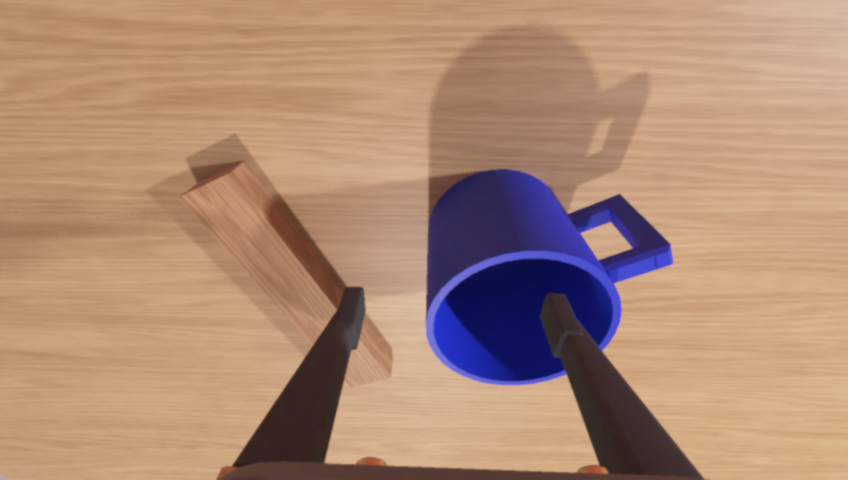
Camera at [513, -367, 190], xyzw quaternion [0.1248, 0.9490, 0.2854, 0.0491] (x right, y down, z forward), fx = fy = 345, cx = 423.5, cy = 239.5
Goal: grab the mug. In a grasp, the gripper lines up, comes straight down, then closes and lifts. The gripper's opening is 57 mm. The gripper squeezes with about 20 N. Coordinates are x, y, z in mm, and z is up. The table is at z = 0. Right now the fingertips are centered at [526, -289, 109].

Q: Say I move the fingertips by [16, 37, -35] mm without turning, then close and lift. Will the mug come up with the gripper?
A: Yes.
